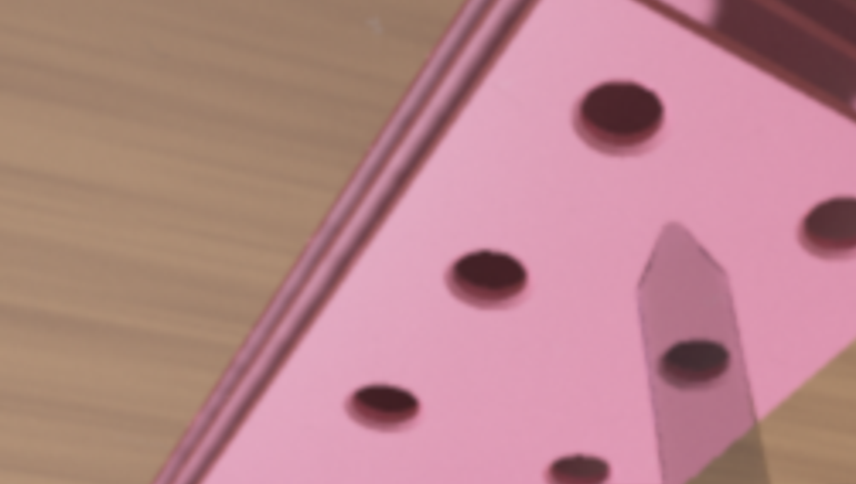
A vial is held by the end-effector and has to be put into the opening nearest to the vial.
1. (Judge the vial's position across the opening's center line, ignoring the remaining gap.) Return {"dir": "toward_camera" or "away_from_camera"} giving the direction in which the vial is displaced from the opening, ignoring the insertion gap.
{"dir": "toward_camera"}

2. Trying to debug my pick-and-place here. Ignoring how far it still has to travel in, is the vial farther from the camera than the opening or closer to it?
Closer

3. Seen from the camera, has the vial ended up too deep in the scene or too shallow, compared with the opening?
Too shallow

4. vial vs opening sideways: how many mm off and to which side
6 mm, right

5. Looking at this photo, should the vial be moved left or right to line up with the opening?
It should be moved left.

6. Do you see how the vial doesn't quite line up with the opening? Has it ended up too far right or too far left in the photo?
It's ended up too far right.

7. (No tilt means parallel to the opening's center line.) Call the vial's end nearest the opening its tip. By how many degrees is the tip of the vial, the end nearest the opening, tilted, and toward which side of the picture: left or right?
6.2° to the left
